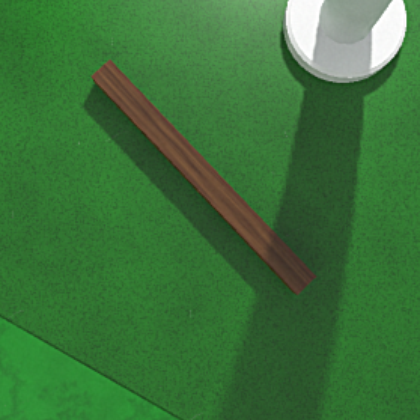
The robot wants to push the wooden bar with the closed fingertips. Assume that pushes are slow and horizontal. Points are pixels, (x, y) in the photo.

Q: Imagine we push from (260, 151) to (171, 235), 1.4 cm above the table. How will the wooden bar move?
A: It slides, and turns clockwise by about 30° (seen from above).
